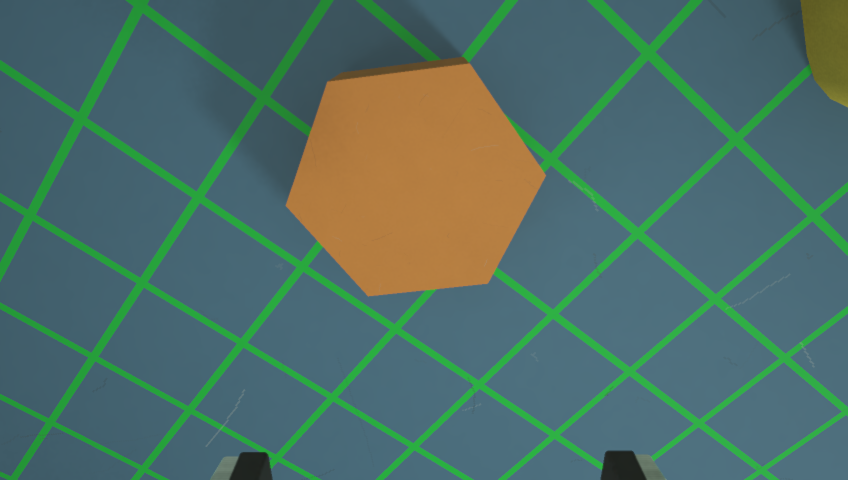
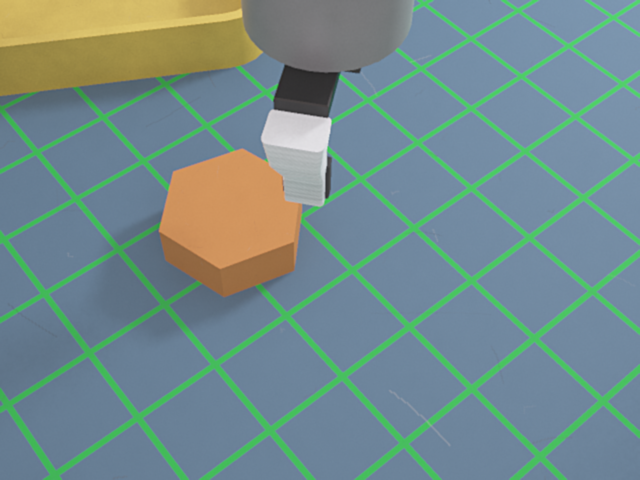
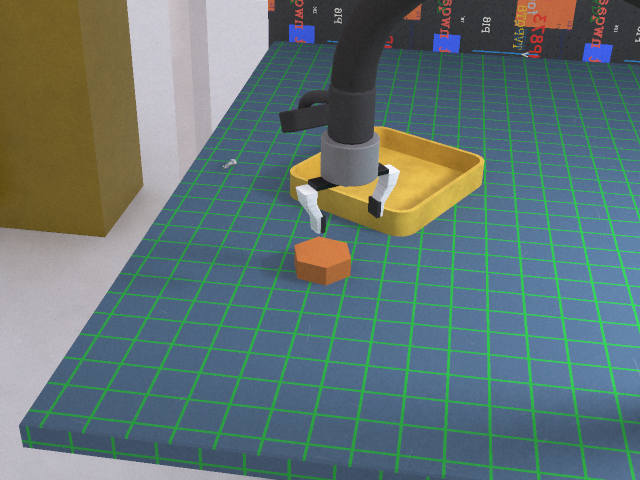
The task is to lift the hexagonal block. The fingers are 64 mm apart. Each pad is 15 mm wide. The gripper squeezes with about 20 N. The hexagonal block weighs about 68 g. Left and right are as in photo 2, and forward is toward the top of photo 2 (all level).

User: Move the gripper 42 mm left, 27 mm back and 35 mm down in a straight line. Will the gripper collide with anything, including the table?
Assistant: No
